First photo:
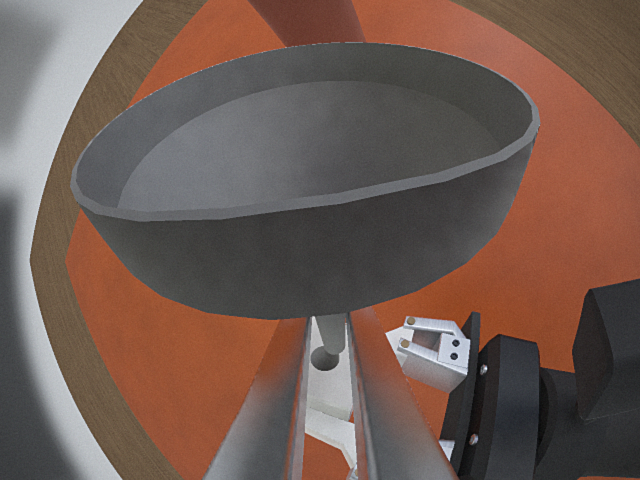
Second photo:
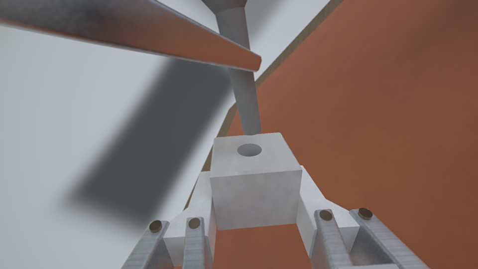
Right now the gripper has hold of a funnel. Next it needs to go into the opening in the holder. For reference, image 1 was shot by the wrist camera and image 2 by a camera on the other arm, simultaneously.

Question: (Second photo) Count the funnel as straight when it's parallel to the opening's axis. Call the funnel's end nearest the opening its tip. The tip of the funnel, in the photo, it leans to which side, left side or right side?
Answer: right

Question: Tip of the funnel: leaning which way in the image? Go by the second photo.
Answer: Right

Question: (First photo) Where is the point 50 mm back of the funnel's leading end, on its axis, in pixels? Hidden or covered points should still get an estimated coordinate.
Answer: (322, 267)

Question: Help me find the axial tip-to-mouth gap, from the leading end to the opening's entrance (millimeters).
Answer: 12 mm

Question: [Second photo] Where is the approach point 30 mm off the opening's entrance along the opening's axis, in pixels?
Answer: (247, 90)

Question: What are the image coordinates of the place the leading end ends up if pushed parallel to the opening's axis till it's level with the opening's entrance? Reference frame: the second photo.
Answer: (253, 153)

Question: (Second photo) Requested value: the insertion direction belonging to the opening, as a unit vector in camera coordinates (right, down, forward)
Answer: [0.06, 0.89, 0.45]

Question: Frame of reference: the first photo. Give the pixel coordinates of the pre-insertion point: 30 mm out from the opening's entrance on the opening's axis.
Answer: (323, 319)

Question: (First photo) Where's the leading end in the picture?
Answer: (334, 344)

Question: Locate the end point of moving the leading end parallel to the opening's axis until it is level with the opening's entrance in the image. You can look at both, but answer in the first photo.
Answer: (334, 358)

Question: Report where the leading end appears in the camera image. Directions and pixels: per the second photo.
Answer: (252, 131)

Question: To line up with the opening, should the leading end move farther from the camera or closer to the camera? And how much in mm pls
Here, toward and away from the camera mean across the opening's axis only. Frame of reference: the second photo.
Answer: farther, 4 mm

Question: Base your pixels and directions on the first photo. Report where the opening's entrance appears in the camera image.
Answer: (325, 358)

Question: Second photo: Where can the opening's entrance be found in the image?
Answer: (249, 149)

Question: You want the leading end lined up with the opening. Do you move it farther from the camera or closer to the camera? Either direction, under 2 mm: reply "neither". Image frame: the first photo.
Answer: neither
